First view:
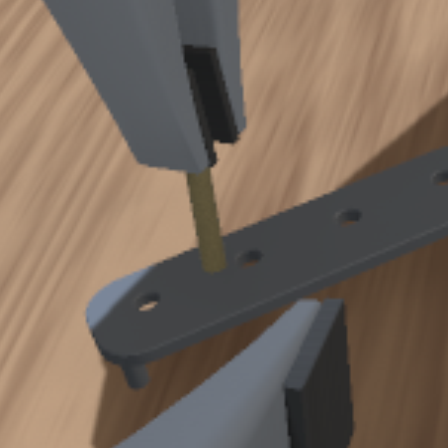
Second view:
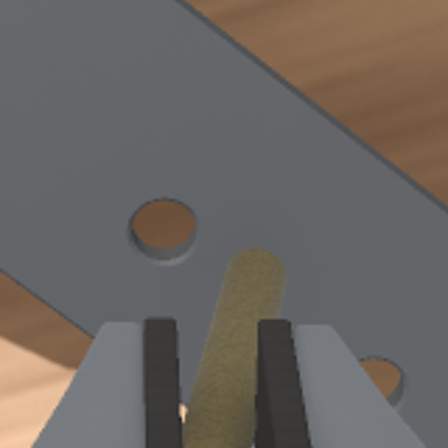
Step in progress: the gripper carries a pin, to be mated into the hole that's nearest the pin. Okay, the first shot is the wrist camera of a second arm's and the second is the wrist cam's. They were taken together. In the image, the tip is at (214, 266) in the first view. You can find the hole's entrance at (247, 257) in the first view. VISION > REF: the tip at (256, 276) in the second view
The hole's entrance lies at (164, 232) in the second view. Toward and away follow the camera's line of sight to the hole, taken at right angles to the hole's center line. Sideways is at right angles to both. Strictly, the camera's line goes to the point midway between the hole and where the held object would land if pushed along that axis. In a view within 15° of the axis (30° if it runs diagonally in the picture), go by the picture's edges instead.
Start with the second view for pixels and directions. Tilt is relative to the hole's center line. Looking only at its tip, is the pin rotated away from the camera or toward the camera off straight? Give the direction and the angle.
Away from the camera, 2°
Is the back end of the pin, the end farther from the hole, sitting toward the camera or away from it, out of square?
Toward the camera
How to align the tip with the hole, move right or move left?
Left
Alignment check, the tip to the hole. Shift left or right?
Left
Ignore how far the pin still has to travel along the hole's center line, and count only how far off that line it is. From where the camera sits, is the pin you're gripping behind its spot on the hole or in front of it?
Behind
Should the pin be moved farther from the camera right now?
No
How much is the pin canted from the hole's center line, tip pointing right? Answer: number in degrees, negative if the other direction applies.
+8
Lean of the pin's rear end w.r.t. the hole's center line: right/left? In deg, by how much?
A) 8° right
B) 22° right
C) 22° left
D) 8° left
D
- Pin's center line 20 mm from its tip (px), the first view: (199, 182)
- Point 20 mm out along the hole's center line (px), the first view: (225, 182)
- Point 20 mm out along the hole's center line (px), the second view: (167, 327)
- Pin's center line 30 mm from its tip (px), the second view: (218, 431)
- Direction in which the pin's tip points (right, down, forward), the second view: [0.15, -0.31, 0.94]
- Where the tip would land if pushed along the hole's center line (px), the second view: (254, 262)
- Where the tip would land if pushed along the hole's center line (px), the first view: (218, 278)
